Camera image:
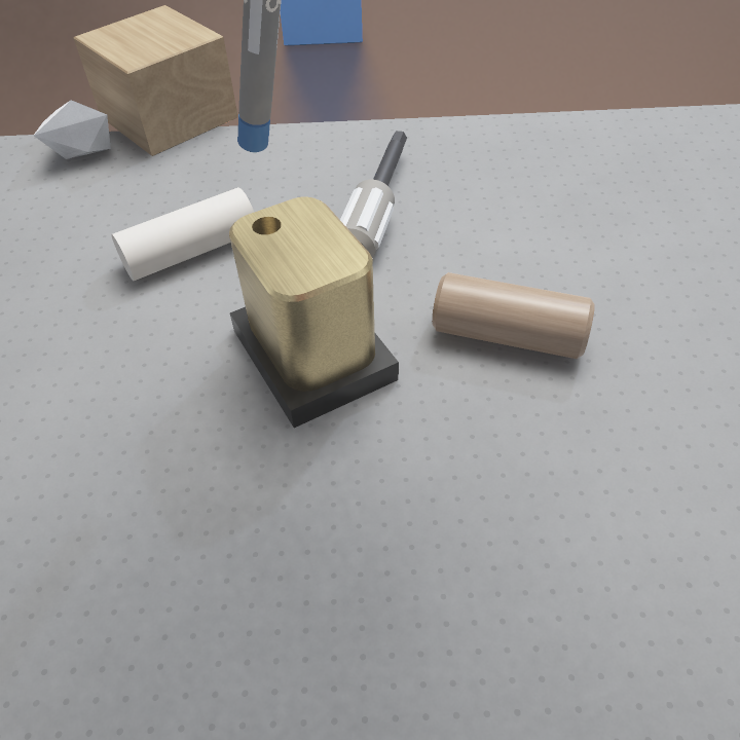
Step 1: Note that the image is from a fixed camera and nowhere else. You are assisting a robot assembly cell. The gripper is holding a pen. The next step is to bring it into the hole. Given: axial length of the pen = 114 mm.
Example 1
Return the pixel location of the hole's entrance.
(266, 225)

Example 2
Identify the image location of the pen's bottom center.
(252, 144)

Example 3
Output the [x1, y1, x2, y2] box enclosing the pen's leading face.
[240, 136, 264, 152]

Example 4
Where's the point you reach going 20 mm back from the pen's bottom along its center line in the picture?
(256, 90)

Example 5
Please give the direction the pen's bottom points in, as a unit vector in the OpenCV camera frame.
[-0.19, 0.52, 0.83]

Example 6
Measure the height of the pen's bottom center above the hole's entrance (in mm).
31.1 mm

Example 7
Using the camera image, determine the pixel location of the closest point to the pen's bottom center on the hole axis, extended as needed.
(252, 145)

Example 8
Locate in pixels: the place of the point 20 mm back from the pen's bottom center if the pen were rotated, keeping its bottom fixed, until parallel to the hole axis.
(242, 83)

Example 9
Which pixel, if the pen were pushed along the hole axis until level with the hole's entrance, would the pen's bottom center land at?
(266, 223)

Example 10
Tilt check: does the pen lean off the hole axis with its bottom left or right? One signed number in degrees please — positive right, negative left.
-11

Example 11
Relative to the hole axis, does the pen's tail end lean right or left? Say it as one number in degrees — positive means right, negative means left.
11

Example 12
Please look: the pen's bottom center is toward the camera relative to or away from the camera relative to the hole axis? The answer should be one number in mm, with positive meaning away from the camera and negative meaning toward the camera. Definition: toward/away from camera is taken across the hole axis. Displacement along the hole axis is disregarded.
1.1

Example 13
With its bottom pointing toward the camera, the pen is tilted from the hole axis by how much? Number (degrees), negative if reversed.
-11

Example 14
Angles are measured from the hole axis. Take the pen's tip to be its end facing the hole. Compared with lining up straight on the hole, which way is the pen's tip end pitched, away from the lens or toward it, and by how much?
Away from the lens, 11°

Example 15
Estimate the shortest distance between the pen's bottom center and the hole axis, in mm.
1.1 mm
